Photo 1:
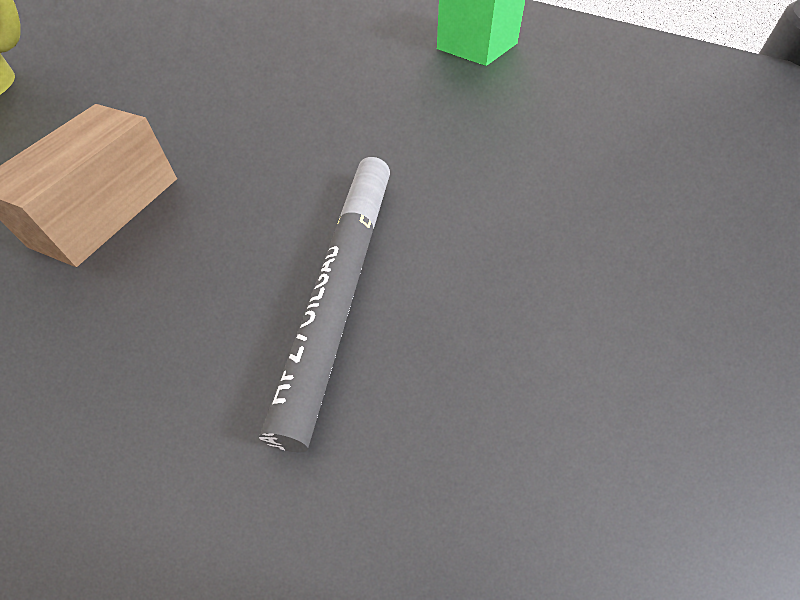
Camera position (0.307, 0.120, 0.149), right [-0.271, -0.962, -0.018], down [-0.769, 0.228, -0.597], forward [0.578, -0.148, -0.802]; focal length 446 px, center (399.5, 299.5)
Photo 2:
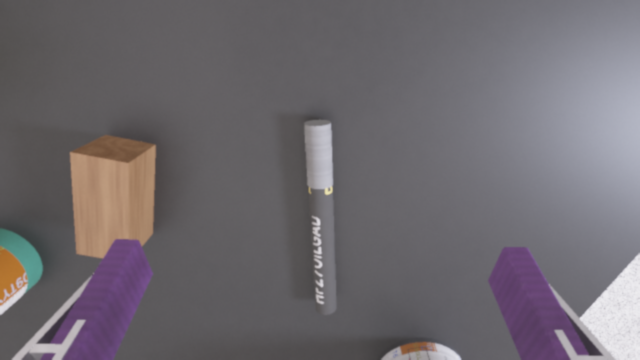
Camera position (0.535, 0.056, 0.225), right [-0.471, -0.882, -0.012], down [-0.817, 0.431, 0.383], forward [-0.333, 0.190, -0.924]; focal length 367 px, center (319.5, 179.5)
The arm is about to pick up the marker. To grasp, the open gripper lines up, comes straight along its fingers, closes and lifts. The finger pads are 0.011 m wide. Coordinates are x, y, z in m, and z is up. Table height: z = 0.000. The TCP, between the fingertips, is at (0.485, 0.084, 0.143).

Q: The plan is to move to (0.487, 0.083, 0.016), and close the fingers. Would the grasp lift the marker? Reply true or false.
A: false

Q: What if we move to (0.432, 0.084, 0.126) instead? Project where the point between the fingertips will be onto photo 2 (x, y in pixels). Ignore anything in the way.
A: (391, 343)

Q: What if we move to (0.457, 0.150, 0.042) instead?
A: (243, 239)

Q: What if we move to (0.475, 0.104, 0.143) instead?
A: (273, 314)

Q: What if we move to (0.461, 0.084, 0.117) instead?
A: (353, 267)

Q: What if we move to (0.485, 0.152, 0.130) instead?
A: (139, 317)

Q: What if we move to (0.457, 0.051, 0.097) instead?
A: (428, 213)

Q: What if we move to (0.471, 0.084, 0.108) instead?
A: (338, 231)

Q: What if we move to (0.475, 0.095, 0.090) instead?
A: (308, 214)
